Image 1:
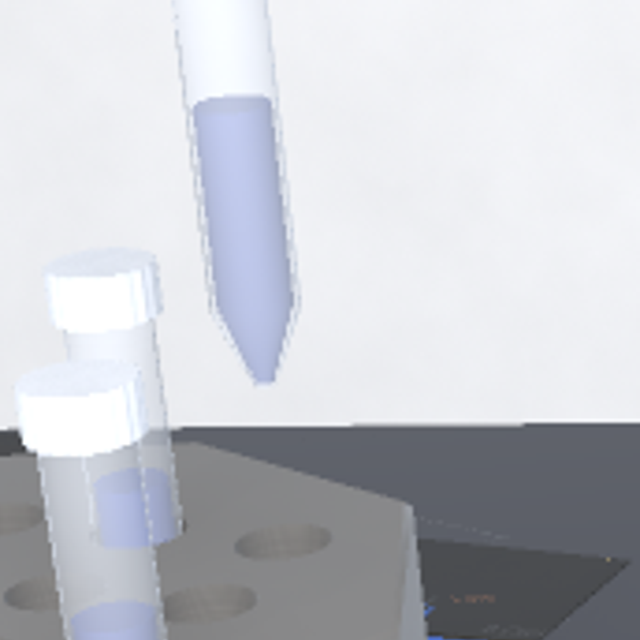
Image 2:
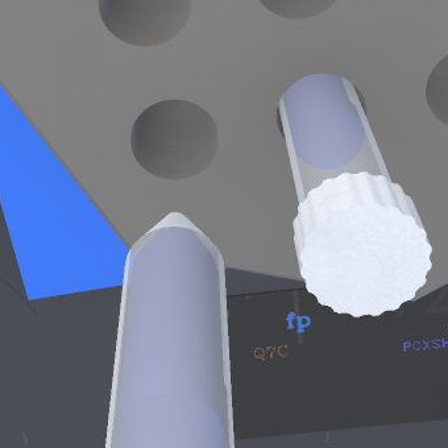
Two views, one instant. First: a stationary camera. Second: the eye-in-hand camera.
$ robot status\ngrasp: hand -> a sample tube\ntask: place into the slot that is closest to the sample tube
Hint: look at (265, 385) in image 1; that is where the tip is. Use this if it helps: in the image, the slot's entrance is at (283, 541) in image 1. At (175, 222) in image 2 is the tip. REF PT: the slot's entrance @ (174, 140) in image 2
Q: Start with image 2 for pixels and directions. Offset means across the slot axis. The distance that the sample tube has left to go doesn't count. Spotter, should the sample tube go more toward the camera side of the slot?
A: Yes
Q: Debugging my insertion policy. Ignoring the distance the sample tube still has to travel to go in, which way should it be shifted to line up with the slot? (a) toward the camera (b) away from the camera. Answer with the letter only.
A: a
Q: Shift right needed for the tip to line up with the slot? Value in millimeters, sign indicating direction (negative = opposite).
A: 0
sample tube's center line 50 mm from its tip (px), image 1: (236, 140)
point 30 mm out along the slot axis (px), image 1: (266, 402)
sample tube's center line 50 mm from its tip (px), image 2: (171, 401)
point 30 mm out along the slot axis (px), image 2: (173, 209)
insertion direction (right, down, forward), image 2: [0.01, -0.33, 0.95]
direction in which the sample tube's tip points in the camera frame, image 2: [0.02, -0.33, 0.95]
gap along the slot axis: 33 mm
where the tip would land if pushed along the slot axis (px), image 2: (176, 143)
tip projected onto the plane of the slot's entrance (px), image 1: (284, 540)
